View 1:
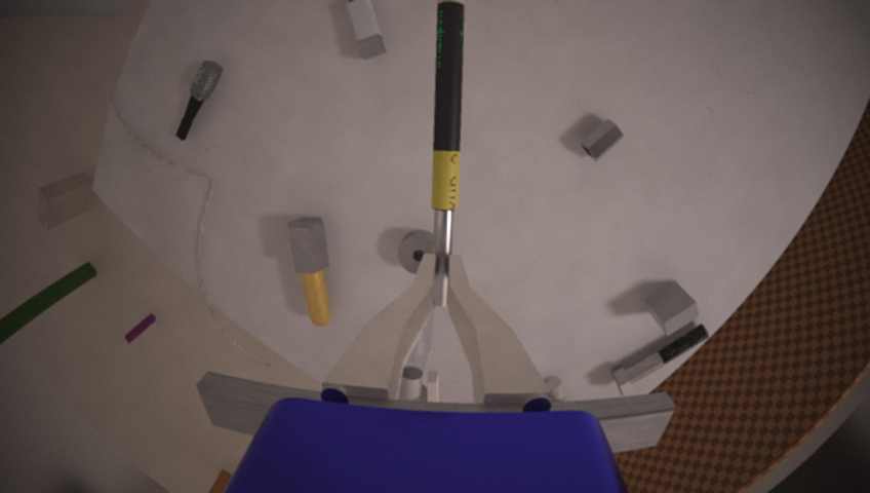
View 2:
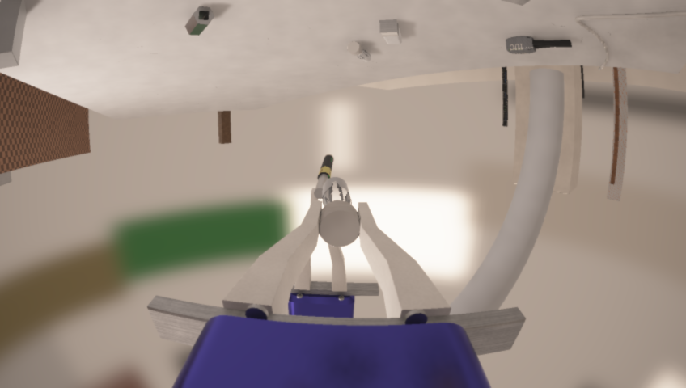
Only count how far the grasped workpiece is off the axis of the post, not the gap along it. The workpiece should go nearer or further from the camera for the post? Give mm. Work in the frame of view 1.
Nearer, 5 mm.
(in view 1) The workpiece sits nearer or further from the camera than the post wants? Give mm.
Further, 5 mm.
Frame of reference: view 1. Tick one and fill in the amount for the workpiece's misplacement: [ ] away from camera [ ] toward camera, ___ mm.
Away from camera, 5 mm
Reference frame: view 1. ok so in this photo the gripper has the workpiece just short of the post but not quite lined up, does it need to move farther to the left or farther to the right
farther to the right
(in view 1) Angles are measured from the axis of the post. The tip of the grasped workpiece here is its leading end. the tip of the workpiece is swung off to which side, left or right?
right
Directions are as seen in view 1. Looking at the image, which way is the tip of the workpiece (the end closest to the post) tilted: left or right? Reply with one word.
right
